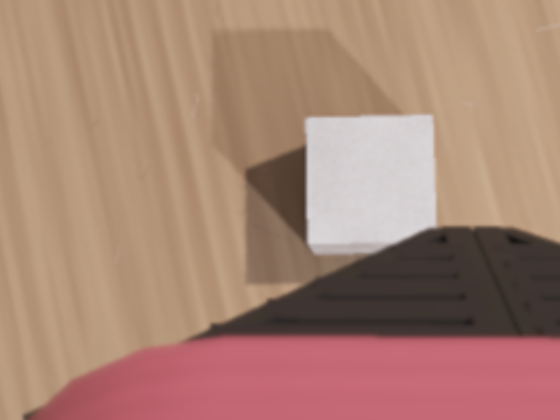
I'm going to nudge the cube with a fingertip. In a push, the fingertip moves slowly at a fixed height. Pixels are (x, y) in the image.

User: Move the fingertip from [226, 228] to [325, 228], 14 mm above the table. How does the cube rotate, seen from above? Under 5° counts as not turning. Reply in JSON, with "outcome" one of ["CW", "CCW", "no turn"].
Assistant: {"outcome": "CCW"}
